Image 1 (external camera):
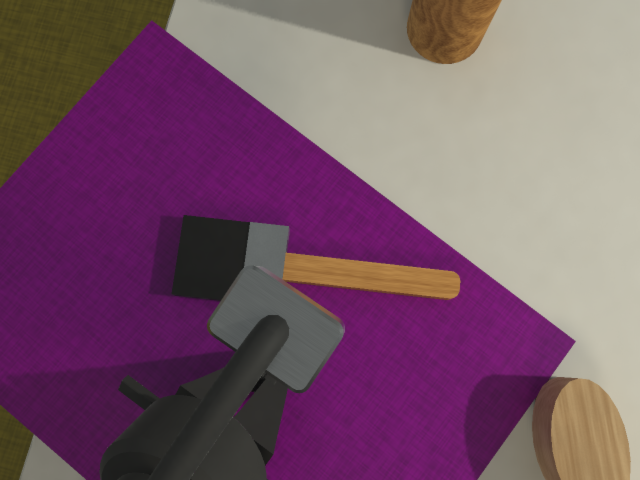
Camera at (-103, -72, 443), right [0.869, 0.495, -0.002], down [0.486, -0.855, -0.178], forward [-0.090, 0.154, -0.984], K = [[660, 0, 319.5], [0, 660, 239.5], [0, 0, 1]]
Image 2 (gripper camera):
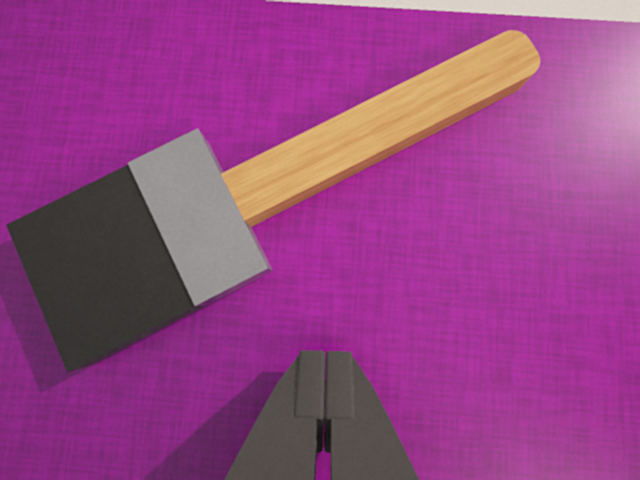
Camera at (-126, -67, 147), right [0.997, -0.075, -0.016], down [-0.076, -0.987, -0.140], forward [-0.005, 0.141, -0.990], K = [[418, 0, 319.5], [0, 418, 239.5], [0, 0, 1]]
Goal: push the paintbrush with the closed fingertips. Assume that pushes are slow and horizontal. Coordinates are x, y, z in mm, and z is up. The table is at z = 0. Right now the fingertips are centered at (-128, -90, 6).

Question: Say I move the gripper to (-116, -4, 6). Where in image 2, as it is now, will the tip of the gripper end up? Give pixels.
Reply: (341, 115)

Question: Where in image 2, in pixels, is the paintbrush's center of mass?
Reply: (237, 200)

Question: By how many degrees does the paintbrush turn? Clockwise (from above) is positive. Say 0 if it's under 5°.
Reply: -17
